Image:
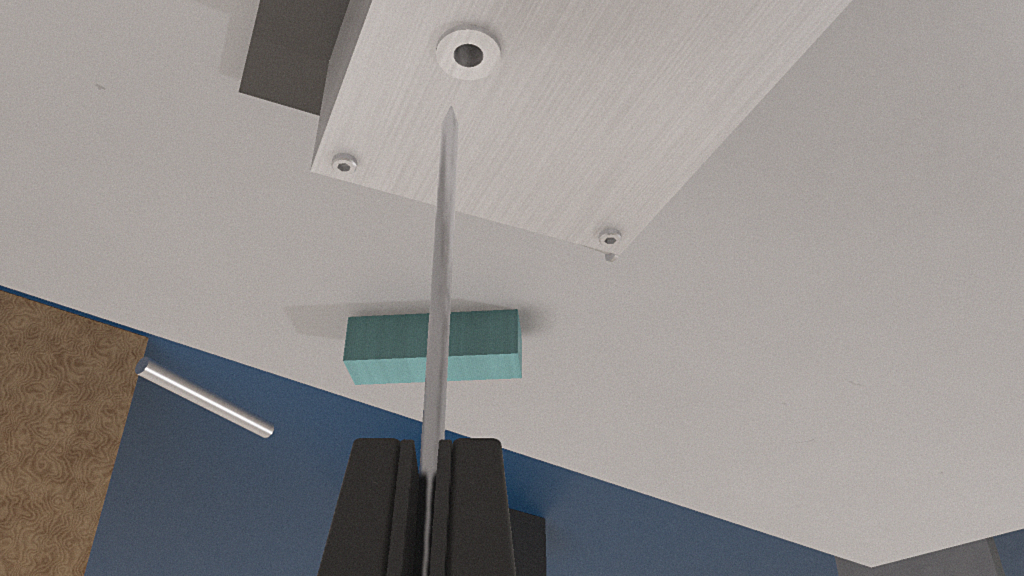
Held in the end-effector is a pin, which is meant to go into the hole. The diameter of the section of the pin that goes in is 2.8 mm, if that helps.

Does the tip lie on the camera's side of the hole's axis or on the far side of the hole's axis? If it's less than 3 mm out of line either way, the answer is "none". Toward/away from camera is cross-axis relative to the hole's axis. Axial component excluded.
none

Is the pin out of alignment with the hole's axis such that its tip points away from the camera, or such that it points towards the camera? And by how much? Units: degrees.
0°
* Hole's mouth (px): [468, 55]
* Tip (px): [451, 106]
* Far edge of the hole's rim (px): [467, 67]
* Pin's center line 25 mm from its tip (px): [444, 231]
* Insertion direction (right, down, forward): [0.00, -0.83, 0.56]
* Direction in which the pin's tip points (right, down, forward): [0.00, -0.83, 0.56]

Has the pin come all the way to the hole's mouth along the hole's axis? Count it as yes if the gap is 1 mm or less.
No
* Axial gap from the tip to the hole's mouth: 11.9 mm
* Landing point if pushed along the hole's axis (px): [453, 56]
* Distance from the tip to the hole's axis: 2.4 mm
